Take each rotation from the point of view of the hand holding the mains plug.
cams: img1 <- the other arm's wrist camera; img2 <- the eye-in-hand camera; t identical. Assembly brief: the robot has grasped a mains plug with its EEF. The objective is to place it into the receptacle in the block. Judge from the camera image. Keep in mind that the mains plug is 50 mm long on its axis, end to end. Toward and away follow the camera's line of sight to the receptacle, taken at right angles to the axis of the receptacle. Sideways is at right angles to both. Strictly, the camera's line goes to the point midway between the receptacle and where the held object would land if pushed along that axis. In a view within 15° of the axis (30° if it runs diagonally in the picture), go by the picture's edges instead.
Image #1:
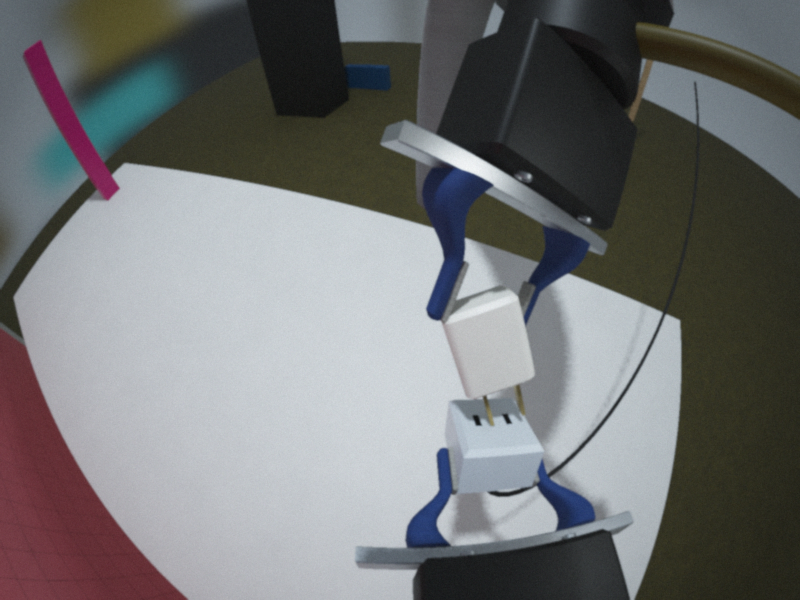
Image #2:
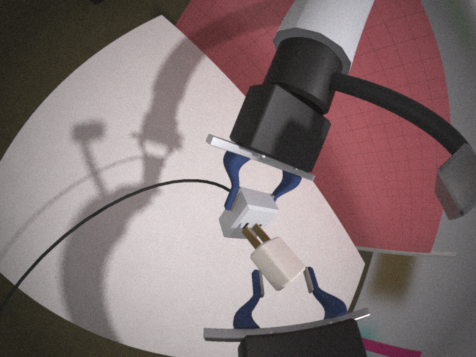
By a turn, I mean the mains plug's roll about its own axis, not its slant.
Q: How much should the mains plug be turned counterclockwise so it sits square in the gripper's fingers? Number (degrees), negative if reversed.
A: 33
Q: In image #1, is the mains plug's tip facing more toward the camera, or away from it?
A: Away
